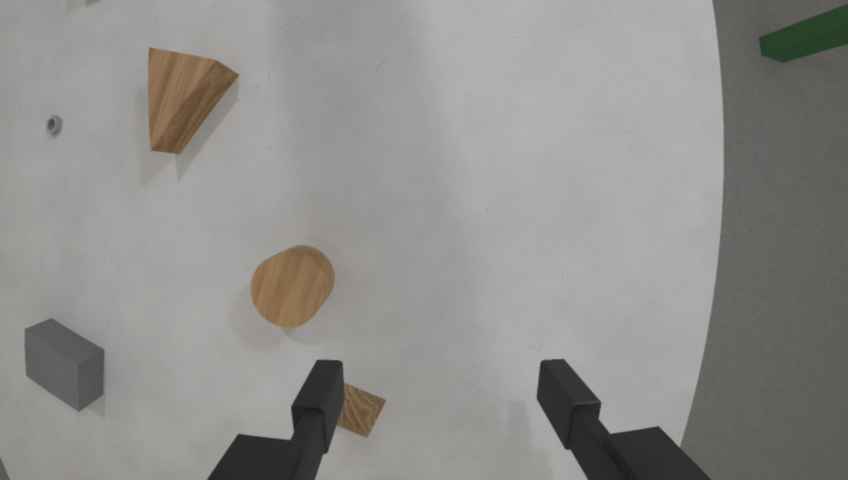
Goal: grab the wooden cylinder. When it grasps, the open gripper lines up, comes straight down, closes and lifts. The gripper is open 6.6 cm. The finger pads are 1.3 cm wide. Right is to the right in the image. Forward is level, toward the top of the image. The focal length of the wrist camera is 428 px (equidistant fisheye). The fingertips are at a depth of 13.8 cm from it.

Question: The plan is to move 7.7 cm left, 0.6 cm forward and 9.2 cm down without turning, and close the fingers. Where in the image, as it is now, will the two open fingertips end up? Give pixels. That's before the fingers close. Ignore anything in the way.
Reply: (237, 295) and (350, 299)

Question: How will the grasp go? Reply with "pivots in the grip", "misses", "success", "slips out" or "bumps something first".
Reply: success
